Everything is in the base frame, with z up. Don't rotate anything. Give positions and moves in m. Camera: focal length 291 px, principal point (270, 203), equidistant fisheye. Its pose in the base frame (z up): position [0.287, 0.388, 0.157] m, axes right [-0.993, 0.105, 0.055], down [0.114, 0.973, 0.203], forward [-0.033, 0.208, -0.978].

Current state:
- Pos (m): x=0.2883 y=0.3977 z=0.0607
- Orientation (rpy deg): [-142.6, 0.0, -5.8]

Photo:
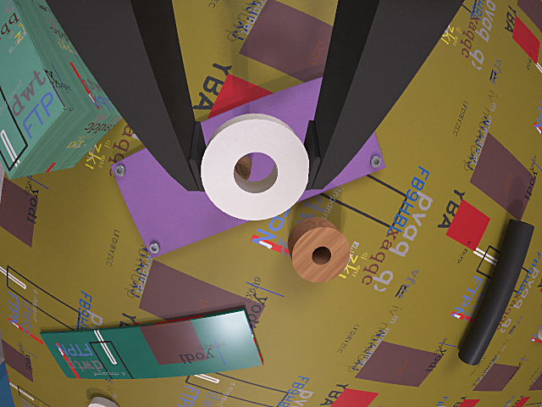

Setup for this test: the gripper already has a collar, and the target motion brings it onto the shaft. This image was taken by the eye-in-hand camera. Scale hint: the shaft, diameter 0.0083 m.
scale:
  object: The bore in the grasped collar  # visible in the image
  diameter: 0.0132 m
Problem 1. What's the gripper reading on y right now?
0.3977 m
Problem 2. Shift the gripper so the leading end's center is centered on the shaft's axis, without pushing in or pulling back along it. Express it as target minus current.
x=0.0059 y=0.0034 z=0.0000
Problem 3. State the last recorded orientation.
[-142.6, 0.0, -5.8]
